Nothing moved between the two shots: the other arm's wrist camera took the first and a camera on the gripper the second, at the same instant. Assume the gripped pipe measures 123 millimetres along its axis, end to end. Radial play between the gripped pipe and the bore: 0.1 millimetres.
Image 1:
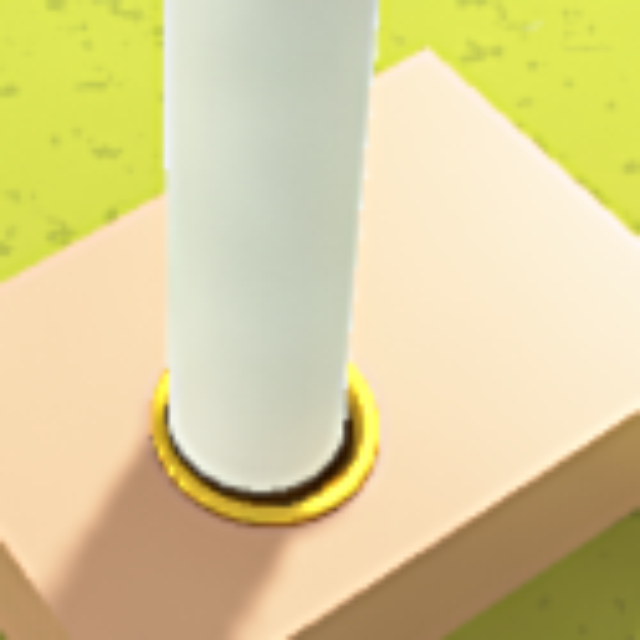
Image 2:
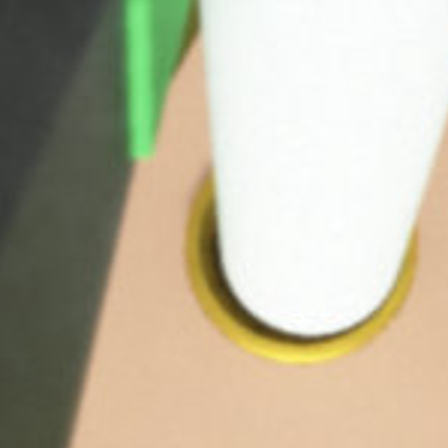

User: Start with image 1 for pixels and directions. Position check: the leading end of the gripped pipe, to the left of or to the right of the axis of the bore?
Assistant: left
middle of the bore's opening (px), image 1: (264, 417)
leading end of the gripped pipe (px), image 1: (255, 412)
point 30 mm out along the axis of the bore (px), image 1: (271, 247)
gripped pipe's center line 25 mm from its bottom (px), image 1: (260, 273)
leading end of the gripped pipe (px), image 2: (311, 242)
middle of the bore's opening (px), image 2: (301, 242)
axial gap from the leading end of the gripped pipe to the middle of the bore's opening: 0.1 mm
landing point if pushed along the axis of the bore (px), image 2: (311, 242)
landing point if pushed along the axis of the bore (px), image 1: (255, 413)
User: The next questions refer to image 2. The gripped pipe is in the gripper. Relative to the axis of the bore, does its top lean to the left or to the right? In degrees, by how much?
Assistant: 0°
